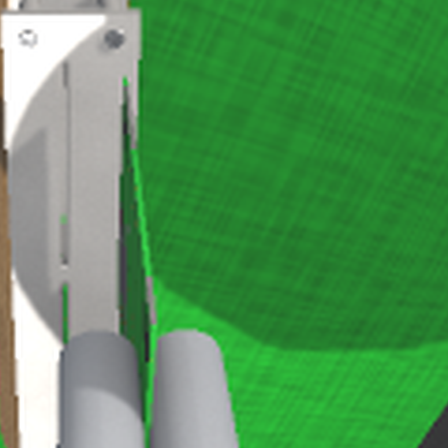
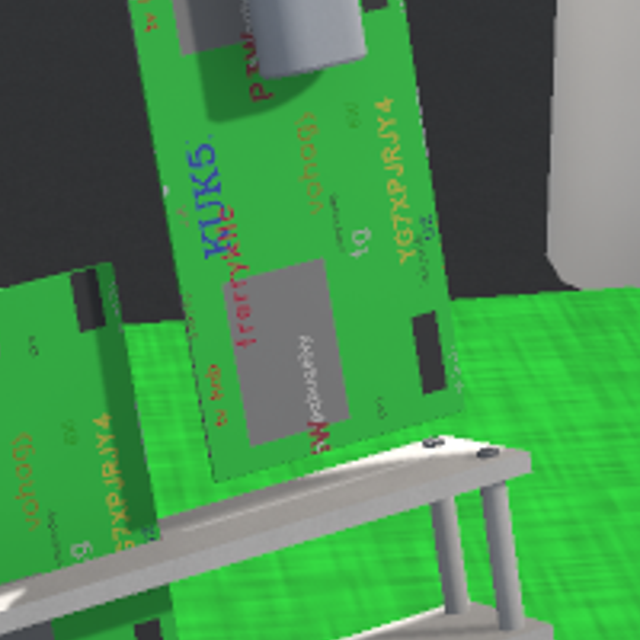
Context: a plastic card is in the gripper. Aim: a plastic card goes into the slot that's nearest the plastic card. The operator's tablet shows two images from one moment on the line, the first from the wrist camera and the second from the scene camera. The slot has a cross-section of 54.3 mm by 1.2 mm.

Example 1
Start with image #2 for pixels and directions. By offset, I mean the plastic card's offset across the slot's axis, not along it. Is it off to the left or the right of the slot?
right
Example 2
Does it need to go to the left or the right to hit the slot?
left
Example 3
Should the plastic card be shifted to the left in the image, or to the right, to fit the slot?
It should be shifted to the left.
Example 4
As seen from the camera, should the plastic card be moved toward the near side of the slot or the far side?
far
